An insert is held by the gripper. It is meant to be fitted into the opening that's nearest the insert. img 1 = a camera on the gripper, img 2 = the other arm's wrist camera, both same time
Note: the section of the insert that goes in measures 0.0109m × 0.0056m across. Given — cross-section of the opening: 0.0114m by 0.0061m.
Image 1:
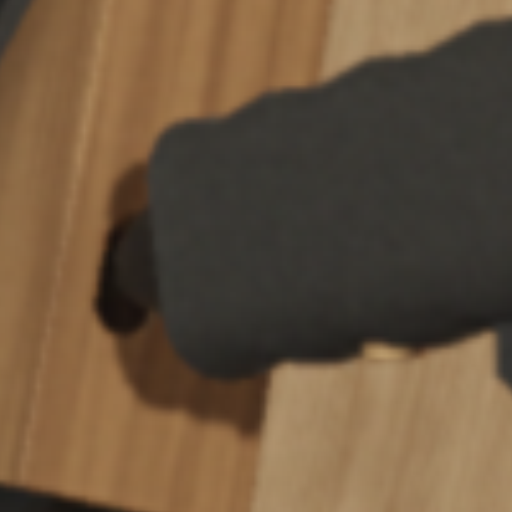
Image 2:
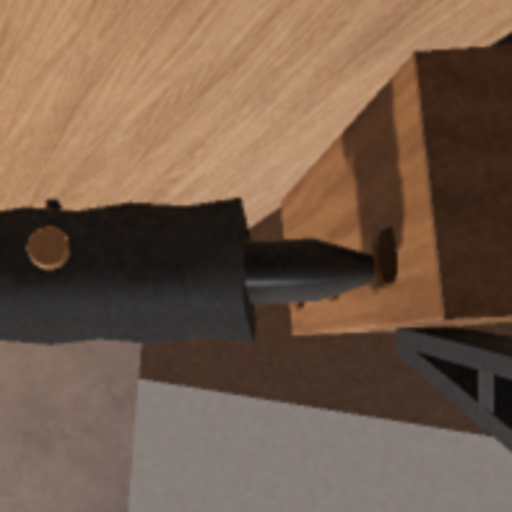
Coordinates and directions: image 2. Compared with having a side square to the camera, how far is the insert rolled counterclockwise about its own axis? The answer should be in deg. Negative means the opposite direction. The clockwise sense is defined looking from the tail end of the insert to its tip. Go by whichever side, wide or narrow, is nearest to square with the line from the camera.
16.9
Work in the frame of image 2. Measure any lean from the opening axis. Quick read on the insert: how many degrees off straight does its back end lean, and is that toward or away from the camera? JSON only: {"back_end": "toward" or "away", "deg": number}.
{"back_end": "away", "deg": 9.0}
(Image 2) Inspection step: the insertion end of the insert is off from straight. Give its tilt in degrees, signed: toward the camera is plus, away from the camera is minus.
9.0°
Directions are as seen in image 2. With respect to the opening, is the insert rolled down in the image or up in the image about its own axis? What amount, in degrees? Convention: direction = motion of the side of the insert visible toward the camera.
up, 13.2°
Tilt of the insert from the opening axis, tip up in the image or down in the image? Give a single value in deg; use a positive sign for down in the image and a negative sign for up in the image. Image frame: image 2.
1.5
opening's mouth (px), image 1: (130, 277)
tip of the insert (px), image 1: (125, 269)
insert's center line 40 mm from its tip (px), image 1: (421, 197)
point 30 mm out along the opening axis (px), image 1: (324, 279)
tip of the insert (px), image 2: (373, 268)
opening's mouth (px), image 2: (384, 255)
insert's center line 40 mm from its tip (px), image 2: (27, 278)
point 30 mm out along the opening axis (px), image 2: (115, 269)
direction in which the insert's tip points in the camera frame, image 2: [0.97, -0.05, -0.25]
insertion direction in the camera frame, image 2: [0.99, -0.06, -0.10]
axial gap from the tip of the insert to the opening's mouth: 1.3 mm
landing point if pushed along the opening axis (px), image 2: (384, 268)
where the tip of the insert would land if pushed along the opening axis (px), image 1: (118, 269)
